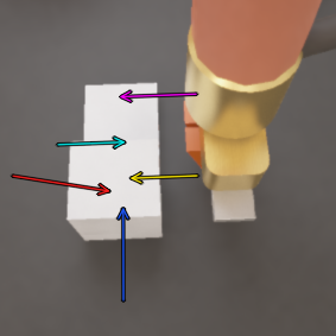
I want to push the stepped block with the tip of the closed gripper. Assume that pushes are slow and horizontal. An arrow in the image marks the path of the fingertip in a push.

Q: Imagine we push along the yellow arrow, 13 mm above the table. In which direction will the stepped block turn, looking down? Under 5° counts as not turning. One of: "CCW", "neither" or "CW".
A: neither
